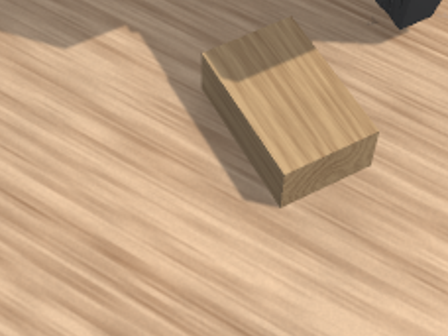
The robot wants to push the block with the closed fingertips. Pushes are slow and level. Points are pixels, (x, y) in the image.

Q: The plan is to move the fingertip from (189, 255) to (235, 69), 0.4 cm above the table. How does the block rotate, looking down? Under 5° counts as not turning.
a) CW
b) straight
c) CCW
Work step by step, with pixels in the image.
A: In the image, it goes mostly up.
The center of mass is at (286, 109). Projected to the push's height, it's at (285, 115).
The push's line passes left of the center of mass.
Pushing up, left of the center of mass, turns it clockwise.
Answer: a
